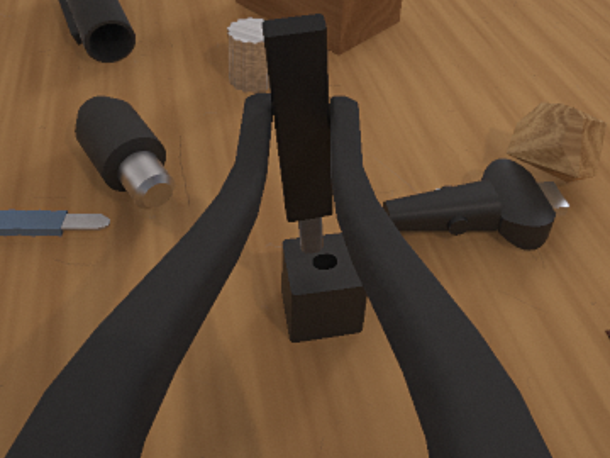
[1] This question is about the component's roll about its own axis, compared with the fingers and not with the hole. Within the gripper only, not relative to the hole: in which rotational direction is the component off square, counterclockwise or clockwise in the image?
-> Counterclockwise
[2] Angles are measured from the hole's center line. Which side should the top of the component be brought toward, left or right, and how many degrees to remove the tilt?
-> Right, 4°
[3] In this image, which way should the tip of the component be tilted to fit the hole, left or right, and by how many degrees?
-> Left, 4 degrees
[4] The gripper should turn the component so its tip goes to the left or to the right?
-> So the tip goes to the left.
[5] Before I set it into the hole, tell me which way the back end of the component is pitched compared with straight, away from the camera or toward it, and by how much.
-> Toward the camera by 11°
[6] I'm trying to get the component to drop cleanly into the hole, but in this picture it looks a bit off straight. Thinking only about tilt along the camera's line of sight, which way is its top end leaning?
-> Toward the camera
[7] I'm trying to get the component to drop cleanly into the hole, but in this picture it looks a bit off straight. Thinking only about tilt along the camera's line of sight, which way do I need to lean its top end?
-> Away from the camera
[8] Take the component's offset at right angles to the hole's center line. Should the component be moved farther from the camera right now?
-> Yes
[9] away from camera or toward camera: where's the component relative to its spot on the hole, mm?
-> toward camera, 1.7 mm
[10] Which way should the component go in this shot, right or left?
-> It should go right.
